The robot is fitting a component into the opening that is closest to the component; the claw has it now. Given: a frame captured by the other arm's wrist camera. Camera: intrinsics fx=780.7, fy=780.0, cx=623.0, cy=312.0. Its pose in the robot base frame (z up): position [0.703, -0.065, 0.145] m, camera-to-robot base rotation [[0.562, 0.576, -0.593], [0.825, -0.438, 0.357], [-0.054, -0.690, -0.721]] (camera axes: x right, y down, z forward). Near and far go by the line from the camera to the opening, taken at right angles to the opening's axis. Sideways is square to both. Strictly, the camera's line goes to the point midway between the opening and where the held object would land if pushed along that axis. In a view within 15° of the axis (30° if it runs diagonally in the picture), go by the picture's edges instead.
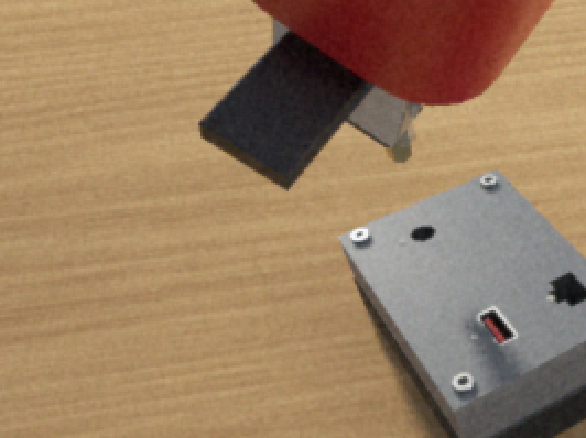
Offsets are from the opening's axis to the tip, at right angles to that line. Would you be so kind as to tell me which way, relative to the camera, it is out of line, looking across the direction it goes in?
Away from the camera

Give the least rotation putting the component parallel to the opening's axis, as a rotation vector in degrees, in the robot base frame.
[-3, -19, 0]

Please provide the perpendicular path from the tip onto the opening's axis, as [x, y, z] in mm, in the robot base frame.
[2.4, -1.1, 0.0]

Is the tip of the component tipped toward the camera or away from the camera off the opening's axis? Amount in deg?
Can't tell exactly from this view: somewhere between 4 degrees away and 34 degrees away. I'd look again from closer, or from another side.

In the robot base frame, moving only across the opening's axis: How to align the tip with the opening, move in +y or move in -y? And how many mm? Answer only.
-y, 1 mm

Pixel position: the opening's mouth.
(423, 233)

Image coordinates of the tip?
(400, 153)

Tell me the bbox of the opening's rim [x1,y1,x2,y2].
[411, 225, 435, 241]

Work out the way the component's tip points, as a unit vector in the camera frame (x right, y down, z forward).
[-0.10, 0.44, 0.89]

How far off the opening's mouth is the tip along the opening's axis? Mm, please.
26 mm

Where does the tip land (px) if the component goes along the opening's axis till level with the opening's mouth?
(423, 227)
